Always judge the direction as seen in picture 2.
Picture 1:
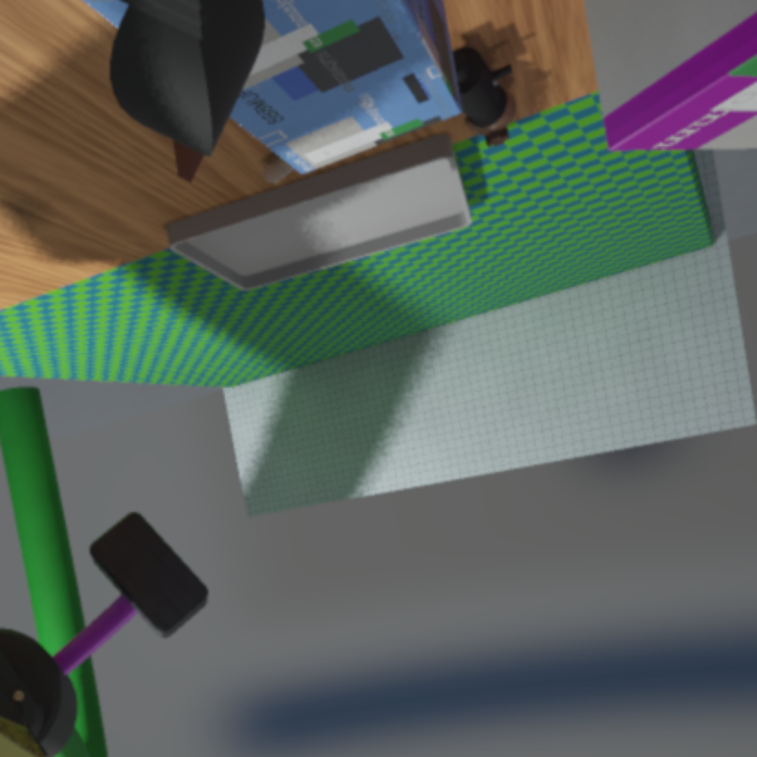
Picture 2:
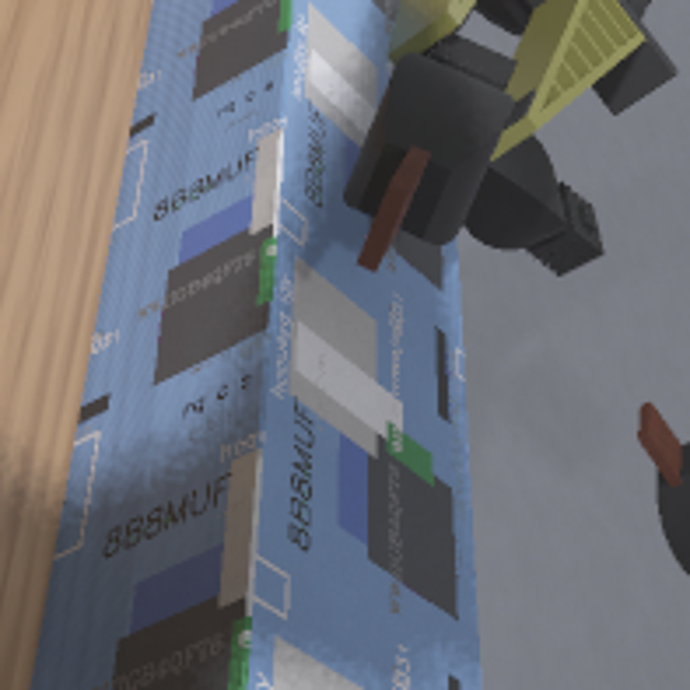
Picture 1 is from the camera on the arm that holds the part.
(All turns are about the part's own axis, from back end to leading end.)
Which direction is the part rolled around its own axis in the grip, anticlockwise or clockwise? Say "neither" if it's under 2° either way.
anticlockwise

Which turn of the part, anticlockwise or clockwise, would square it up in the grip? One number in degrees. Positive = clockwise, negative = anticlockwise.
30
